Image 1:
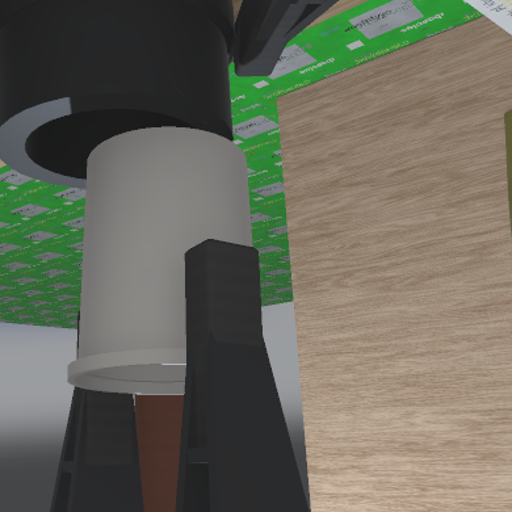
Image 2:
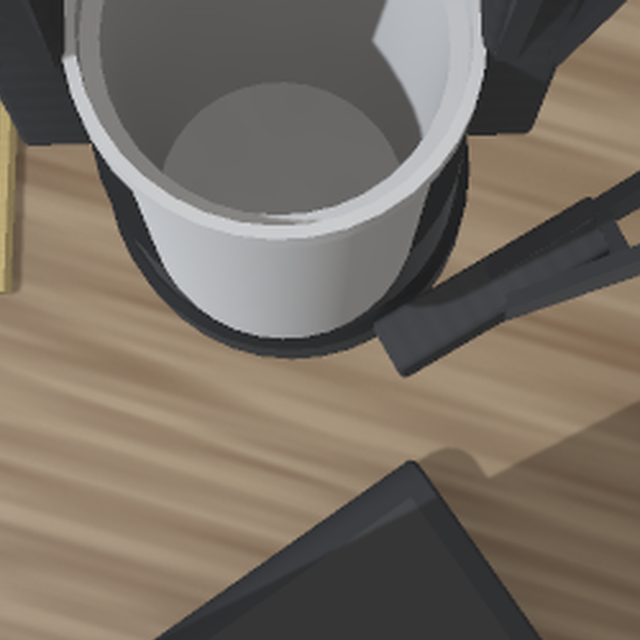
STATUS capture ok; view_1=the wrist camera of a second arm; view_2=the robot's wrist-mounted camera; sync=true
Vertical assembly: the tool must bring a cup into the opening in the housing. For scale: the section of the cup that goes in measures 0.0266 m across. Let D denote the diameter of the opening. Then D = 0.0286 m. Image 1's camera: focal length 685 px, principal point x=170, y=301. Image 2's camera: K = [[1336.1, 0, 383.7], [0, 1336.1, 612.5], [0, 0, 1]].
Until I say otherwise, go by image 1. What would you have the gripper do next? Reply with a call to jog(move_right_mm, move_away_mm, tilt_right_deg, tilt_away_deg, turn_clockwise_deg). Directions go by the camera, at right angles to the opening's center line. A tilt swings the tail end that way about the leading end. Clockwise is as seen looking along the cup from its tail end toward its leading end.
jog(-8.3, -4.5, 2, 5, 0)
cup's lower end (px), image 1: x=166, y=167
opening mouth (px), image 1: x=115, y=149
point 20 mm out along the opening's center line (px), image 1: x=119, y=270
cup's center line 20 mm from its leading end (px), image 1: x=168, y=281
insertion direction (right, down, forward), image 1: [-0.05, -0.98, 0.18]
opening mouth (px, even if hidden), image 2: x=278, y=117
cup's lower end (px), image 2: x=283, y=207
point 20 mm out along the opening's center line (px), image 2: x=261, y=36
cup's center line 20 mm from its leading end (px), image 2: x=279, y=122
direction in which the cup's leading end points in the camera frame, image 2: [-0.06, 0.06, 1.00]
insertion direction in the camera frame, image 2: [-0.01, -0.02, 1.00]
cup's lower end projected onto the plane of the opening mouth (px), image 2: x=284, y=211
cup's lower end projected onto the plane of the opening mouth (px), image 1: x=166, y=158
